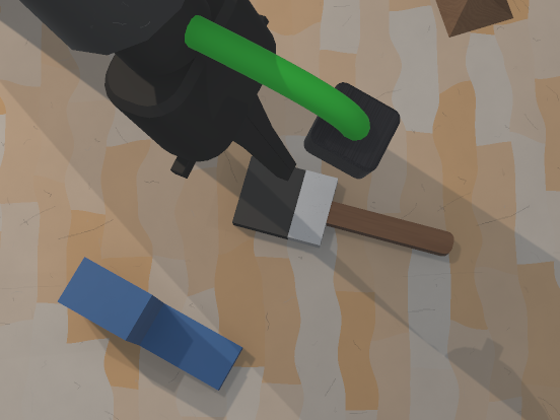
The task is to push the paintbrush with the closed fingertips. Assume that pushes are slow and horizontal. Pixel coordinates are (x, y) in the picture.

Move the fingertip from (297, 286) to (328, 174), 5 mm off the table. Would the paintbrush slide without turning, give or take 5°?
No.
